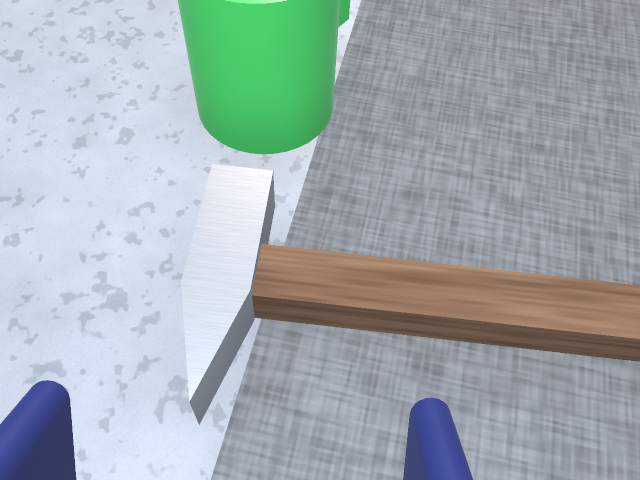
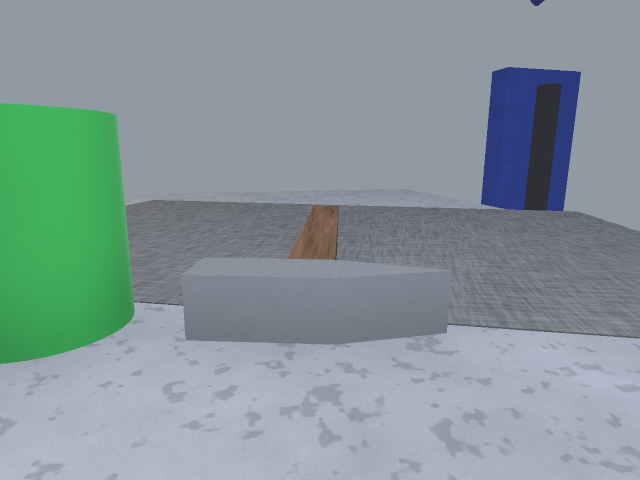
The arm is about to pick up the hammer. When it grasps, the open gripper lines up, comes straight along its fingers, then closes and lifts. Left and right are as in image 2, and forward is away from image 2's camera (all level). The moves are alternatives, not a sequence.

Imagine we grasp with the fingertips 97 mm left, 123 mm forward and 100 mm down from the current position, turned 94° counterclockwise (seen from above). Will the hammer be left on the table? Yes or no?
Yes

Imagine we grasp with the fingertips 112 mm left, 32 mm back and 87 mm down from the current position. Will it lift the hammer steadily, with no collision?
No

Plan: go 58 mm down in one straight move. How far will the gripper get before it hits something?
All the way
